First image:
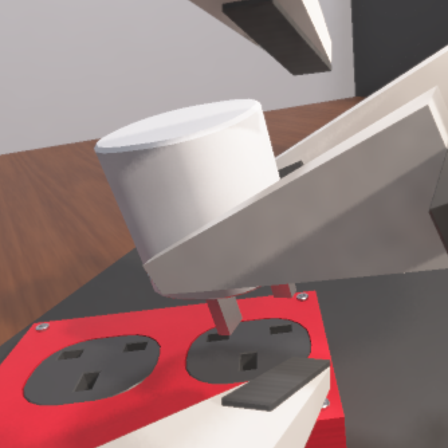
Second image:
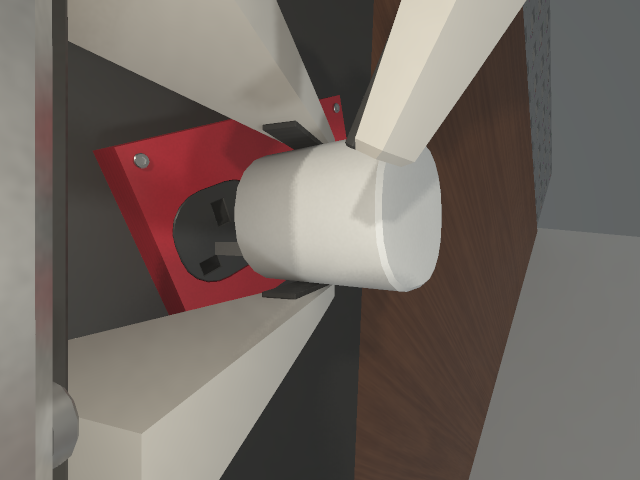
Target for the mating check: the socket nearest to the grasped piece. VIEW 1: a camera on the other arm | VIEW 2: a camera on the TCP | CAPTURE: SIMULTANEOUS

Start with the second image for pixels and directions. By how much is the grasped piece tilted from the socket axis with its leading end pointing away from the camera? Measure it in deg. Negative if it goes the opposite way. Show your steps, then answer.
Leading end at (248, 220)
50 mm back along its center line: (380, 214)
If it were straight, that would be at (369, 238)
The difference has a component of 8.6 px away from the camera
At about 2.1 px/mm, that's 8.6 / 2.1 = 4.1 mm
Its back end leans asin(4.1 / 50) = 5° that way, so its leading end points toward the camera
So: -5

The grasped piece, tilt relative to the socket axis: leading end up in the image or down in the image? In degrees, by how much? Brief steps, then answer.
Leading end at (248, 220)
50 mm back along its center line: (380, 214)
If it were straight, that would be at (369, 238)
The difference has a component of 26.4 px up in the image
At about 3.93 px/mm, that's 26.4 / 3.93 = 6.7 mm
Its back end leans asin(6.7 / 50) = 8° that way, so its leading end points down in the image
So: Down, 8 degrees

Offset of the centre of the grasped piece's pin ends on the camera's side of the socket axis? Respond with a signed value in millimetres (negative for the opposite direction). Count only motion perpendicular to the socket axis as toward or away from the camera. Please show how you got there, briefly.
The second image: leading end at (248, 220), socket at (227, 230)
The first image: leading end at (242, 312), socket at (248, 347)
Let g be the gap along the axis, d the offset away from the second image's camera, and s the offset downward in the second image
s ≈ -5.1 mm
In the second image it looks 6.2 mm out along the axis: 0.55 g + 0.83 d + 0.03 s = 6.2
In the first image it looks 10.8 mm out along the axis: 0.84 g + 0.33 d + 0.43 s = 10.8
Solving: g = 16.8 mm, d = -3.5 mm
So: +3.5

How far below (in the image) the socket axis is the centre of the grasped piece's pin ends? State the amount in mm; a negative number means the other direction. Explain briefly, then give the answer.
Leading end at (248, 220), socket at (227, 230)
Gap along the axis ≈ 16.8 mm
Pushed straight in, it lands at (221, 216)
Its miss has a component of 13.3 px up in the image
Scale that way ≈ 2.59 px/mm
Offset = 13.3 / 2.59 = 5.1 mm
So: -5.1

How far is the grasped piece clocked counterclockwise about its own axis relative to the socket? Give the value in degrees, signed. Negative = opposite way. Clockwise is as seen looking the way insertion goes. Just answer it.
-25
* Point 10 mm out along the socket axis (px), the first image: (244, 321)
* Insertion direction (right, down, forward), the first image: [0.08, 0.92, 0.38]
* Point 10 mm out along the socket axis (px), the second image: (242, 233)
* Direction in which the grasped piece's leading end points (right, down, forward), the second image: [-0.81, -0.01, 0.58]
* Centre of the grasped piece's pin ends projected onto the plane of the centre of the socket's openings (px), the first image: (249, 358)

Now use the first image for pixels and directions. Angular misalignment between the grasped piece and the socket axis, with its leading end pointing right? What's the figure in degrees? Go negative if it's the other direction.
+8

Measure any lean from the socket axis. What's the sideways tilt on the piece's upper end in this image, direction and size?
Left, 8°

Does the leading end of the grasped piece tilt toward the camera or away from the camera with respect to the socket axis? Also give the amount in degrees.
Away, 3 degrees
